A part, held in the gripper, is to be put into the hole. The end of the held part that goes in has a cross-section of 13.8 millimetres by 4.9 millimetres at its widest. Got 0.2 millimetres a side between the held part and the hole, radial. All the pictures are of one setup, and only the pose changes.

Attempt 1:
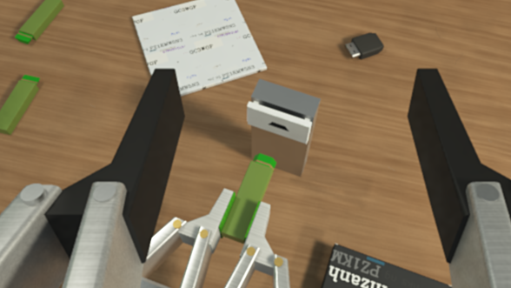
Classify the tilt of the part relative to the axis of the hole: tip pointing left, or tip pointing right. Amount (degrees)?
0°
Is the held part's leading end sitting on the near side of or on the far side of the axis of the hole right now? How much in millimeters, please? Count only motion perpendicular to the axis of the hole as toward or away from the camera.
0.0 mm
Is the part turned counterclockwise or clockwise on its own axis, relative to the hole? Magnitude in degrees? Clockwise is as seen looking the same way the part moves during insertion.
0°
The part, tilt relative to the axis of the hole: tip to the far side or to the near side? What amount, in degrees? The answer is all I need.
0°
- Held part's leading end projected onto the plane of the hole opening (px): (278, 126)

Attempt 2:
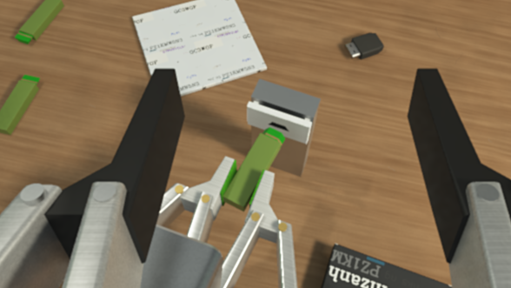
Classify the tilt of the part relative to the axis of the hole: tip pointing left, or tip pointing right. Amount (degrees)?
Right, 7°
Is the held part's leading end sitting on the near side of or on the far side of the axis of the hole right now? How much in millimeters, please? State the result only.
Near side, 5.0 mm
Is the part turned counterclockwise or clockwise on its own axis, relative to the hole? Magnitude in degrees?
0°
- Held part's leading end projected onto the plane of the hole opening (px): (279, 122)

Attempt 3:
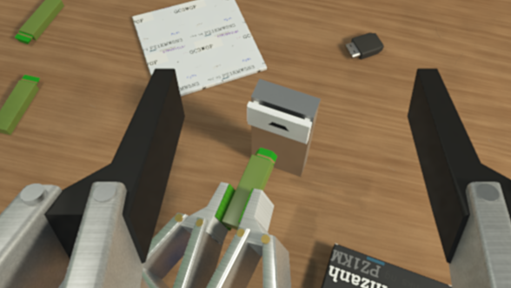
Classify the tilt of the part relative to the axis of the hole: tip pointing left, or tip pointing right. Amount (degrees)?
Right, 1°
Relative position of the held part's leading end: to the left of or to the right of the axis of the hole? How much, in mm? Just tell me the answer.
Left, 0.8 mm
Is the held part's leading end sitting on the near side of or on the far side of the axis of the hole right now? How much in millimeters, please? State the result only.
Far side, 11.5 mm
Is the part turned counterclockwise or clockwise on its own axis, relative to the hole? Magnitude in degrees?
Counterclockwise, 7°
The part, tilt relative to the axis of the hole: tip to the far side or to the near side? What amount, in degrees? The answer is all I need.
Near side, 2°
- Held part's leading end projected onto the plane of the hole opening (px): (274, 133)

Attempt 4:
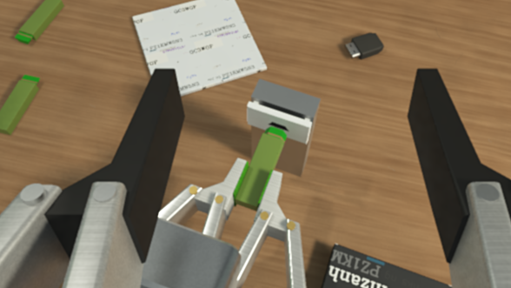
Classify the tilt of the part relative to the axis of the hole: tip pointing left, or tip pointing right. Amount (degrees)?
0°
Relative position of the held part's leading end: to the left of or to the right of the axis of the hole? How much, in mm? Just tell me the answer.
0.0 mm
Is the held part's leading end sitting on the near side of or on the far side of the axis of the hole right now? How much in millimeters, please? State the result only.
0.0 mm
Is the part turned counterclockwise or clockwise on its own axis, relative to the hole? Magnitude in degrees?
0°
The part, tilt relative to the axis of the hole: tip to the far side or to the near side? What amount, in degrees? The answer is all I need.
0°
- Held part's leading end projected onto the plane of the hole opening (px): (278, 126)

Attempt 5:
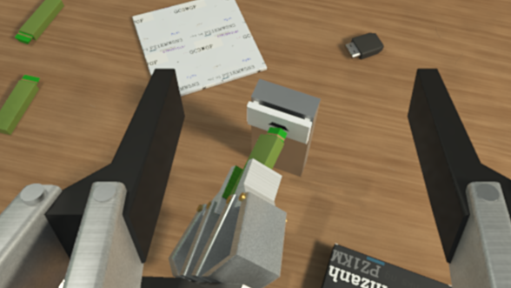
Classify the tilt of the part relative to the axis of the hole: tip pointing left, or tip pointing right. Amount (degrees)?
Right, 4°
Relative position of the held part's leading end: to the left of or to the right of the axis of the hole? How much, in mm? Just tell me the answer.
Left, 0.1 mm
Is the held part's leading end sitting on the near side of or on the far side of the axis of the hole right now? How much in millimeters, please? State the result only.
Far side, 1.8 mm
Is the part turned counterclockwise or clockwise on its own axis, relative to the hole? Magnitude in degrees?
Counterclockwise, 30°
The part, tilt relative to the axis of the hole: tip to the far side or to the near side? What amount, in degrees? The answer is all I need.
Near side, 2°
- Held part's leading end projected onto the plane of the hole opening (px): (277, 127)

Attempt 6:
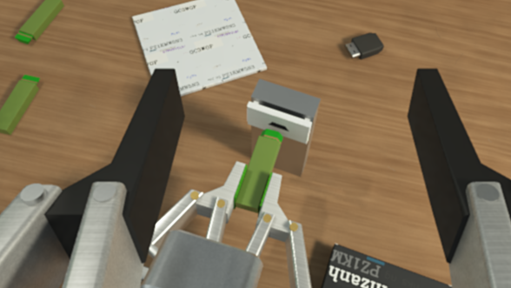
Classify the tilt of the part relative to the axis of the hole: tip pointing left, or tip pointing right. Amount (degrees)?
Left, 3°
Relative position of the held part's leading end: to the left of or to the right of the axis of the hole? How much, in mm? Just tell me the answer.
Left, 2.0 mm
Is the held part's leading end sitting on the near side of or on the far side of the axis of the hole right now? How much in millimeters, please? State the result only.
Far side, 4.6 mm
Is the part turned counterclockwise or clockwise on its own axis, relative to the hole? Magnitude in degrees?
Counterclockwise, 1°
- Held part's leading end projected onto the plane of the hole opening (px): (274, 127)

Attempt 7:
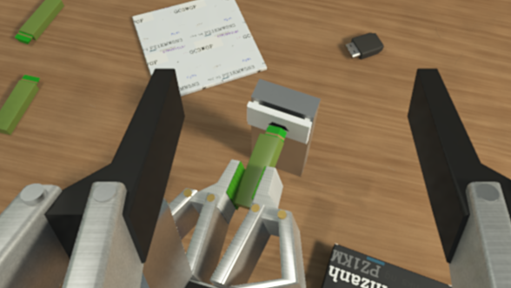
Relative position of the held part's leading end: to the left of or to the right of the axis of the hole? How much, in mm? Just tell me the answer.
Left, 1.1 mm
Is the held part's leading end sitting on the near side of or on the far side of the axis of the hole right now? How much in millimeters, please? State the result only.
Near side, 2.8 mm
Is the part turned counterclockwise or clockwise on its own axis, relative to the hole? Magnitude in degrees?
Counterclockwise, 17°
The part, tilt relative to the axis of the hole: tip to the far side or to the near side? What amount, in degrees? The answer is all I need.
Near side, 8°
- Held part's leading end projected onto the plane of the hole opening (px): (277, 123)
